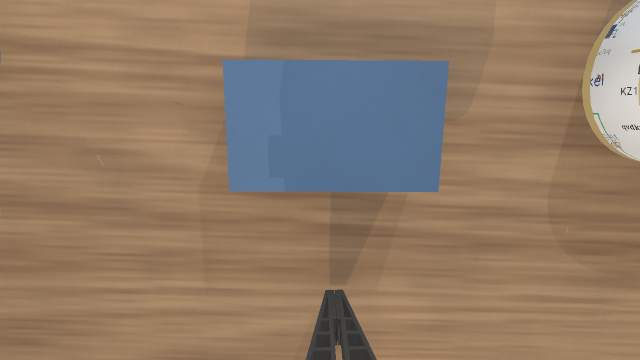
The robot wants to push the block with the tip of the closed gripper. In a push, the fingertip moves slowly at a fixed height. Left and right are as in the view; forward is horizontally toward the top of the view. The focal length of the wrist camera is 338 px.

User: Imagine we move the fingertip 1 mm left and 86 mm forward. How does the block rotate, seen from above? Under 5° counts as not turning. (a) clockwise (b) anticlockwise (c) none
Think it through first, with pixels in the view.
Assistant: The push goes from [334, 302] to [334, 138].
In the view, it goes mostly up.
The center of mass is at [333, 126].
The push's line passes through the center of mass.
Pushing up, through the center of mass, slides it with almost no turn.
Answer: c

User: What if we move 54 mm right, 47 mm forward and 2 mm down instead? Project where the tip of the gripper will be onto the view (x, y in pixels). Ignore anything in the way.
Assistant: [441, 214]
